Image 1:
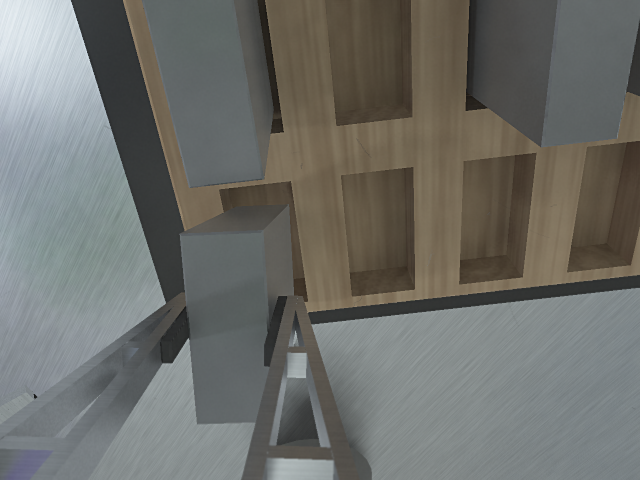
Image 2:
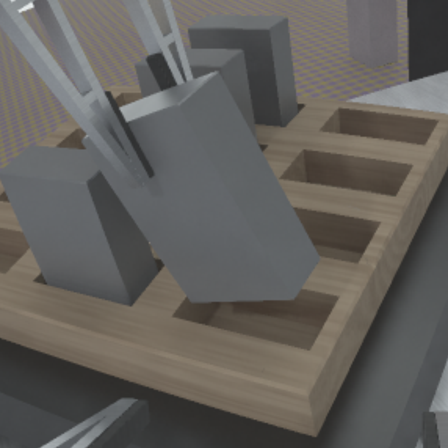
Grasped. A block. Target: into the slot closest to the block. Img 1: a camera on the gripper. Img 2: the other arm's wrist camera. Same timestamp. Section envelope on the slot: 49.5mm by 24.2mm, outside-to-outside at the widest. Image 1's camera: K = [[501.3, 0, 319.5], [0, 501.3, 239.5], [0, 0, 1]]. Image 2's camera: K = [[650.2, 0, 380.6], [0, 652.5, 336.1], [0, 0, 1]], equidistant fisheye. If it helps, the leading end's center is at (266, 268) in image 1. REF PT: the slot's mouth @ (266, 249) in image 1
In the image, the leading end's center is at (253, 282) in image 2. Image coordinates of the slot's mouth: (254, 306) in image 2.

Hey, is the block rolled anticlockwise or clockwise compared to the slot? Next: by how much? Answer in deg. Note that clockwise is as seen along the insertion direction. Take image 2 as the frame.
4° clockwise
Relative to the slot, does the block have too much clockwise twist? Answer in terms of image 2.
Yes.
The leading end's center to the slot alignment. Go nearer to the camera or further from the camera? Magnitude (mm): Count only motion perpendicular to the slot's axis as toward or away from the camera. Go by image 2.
0.6 mm further
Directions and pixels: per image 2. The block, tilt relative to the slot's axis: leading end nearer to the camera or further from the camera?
nearer
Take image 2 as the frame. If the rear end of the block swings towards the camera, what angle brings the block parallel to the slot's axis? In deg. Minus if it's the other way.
11
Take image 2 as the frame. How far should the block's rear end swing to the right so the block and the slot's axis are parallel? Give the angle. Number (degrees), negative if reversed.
17
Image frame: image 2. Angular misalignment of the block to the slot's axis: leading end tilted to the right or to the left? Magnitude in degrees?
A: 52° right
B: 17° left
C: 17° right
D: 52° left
C
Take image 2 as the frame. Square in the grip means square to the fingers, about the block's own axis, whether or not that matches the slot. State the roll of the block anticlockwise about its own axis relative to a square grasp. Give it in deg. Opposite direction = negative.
4
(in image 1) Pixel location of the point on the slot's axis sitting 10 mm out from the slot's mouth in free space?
(265, 264)
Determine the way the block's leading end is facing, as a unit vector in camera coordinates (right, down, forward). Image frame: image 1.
[0.02, -0.16, 0.99]
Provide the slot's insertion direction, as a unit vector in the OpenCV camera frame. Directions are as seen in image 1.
[-0.05, -0.48, 0.87]
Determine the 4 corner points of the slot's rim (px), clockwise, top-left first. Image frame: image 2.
(207, 268), (339, 296), (309, 350), (171, 316)
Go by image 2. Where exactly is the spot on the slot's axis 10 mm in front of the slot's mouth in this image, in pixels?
(248, 283)
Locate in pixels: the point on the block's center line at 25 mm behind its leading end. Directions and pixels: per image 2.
(213, 218)
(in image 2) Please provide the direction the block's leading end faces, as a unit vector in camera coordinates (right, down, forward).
[0.37, 0.69, 0.62]
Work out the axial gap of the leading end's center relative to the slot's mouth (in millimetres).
10.3
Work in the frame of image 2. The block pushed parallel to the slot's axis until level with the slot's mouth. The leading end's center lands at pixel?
(259, 306)
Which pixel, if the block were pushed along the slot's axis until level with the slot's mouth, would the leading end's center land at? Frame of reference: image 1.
(268, 252)
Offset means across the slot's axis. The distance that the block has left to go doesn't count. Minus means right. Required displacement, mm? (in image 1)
0.8 mm
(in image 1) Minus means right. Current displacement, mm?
-0.8 mm
